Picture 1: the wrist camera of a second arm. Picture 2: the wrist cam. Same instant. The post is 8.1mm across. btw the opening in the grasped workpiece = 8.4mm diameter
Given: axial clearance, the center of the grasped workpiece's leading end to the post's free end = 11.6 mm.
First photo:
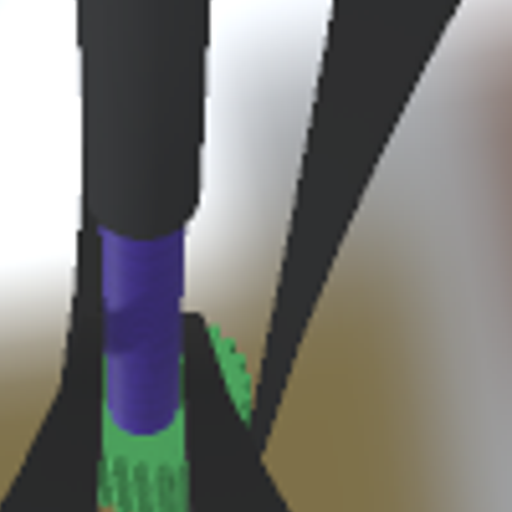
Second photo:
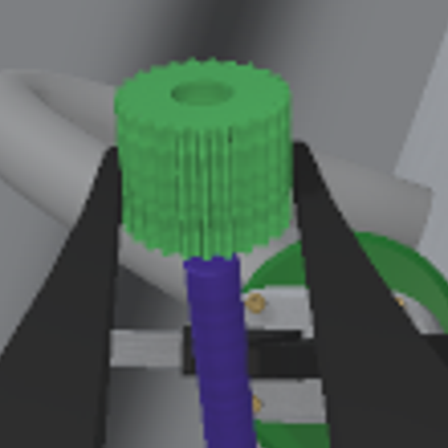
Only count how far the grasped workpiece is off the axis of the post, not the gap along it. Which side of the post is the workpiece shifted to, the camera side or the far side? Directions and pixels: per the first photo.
The far side, 8 mm.
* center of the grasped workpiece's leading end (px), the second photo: (206, 217)
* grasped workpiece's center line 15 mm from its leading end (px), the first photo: (164, 440)
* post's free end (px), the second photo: (211, 258)
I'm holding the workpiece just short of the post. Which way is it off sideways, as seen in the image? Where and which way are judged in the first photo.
Right.
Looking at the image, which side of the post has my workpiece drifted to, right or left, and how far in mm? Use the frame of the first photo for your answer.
Right, 2 mm
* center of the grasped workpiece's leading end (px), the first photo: (159, 388)
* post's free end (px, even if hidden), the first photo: (143, 406)
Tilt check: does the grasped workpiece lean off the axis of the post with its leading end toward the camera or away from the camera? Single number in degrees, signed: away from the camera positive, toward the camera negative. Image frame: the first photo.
2
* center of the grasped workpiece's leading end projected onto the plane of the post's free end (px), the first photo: (160, 345)
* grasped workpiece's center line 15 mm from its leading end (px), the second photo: (203, 116)
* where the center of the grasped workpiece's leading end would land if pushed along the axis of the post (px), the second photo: (214, 289)
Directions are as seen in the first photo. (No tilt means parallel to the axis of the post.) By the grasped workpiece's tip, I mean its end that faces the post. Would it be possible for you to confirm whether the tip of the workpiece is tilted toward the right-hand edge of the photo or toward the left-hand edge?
It is tilted toward the left-hand edge.
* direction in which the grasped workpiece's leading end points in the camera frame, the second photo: [0.02, 0.92, 0.40]
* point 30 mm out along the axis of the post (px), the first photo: (143, 502)
